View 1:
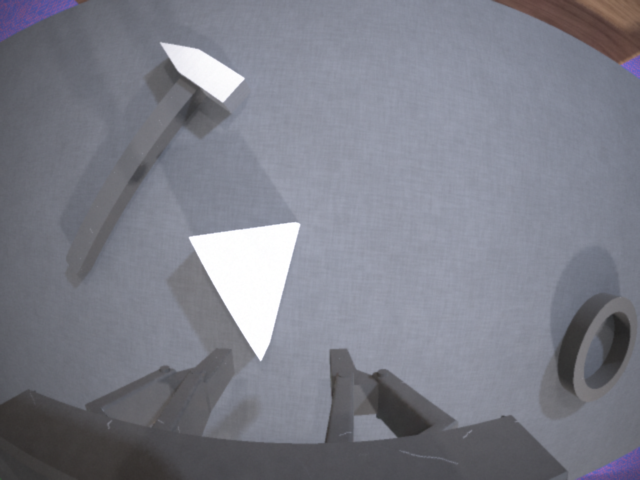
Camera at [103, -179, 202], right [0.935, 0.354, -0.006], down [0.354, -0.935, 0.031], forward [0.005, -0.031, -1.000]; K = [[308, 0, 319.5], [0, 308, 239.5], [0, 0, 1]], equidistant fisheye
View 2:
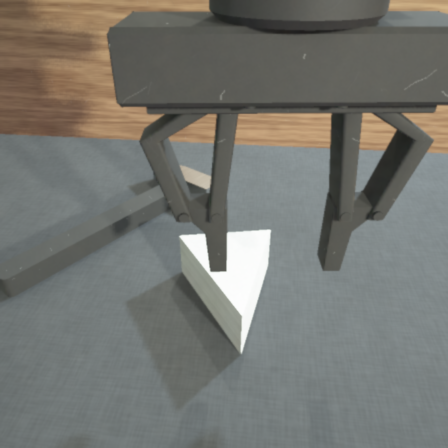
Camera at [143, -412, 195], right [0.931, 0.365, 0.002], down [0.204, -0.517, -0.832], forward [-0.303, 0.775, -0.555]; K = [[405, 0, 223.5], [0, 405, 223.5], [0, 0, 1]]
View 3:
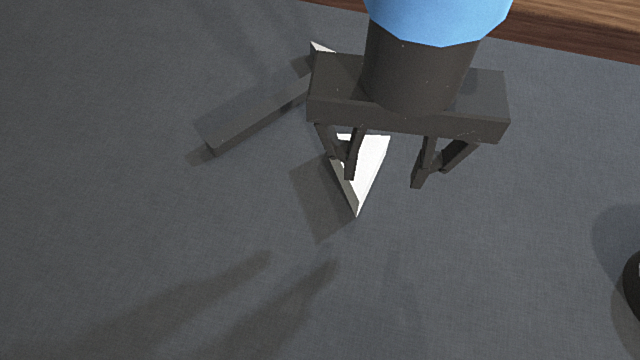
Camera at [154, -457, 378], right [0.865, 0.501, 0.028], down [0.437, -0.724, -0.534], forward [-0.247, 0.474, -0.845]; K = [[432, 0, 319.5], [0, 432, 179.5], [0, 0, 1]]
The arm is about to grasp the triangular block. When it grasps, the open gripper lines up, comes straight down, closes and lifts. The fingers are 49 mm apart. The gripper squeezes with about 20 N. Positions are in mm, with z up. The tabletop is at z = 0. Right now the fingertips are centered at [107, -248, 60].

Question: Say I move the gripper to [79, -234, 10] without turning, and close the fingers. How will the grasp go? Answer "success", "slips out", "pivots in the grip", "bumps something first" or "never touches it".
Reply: success
